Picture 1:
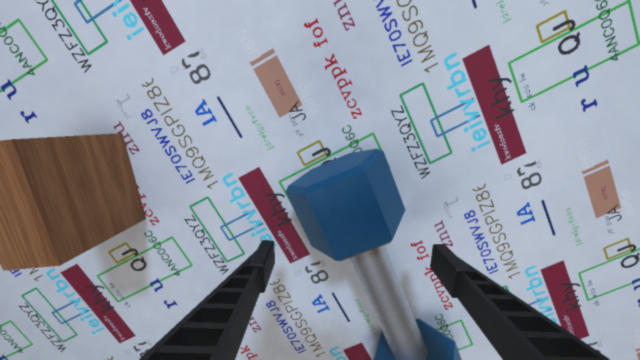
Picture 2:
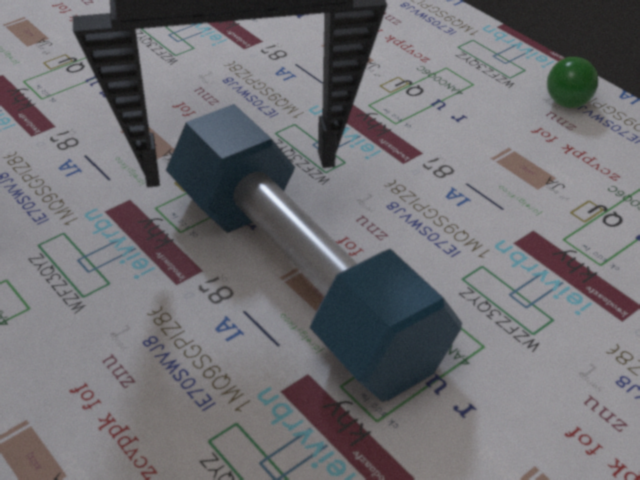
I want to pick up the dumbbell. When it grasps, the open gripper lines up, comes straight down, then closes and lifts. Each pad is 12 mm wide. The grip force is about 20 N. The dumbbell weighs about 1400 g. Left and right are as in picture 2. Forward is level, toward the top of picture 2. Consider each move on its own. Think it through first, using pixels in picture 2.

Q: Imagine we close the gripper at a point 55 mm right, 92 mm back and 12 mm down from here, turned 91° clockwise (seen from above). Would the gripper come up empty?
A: Open fingertips: [327, 248] and [362, 381]
Their height above the table: 35 mm
Way in: a finger hits the dumbbell at [312, 234].
Answer: Yes.

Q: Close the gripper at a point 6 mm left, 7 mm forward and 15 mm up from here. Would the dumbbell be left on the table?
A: Open fingertips: [146, 148] and [308, 131]
Their height above the table: 62 mm
Way in: clear.
Between the pads: nothing. They close 6 mm short of it.
Answer: Yes.
